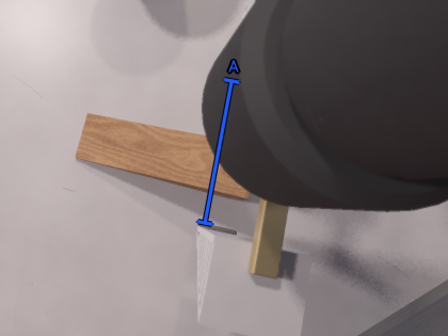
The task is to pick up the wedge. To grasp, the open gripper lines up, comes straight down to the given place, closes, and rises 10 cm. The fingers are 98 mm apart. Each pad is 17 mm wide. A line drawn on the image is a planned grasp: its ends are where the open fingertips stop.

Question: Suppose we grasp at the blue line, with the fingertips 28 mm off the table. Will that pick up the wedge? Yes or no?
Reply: Yes
